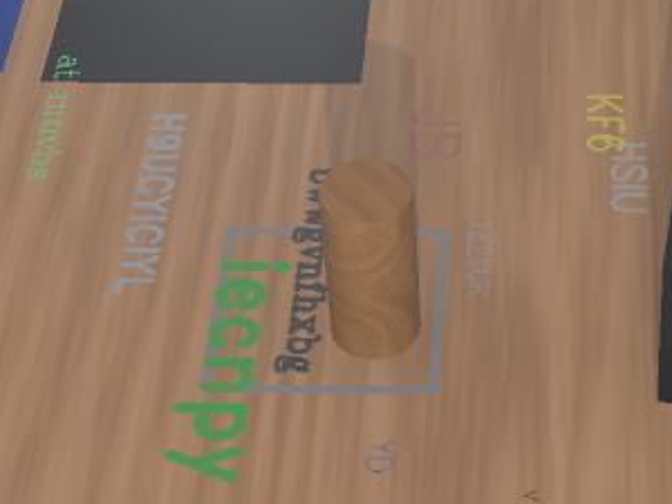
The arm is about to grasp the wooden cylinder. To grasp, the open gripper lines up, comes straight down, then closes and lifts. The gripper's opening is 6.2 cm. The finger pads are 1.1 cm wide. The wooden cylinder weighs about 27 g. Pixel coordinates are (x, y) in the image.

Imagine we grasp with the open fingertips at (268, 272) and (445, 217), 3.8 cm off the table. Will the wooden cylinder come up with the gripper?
Yes
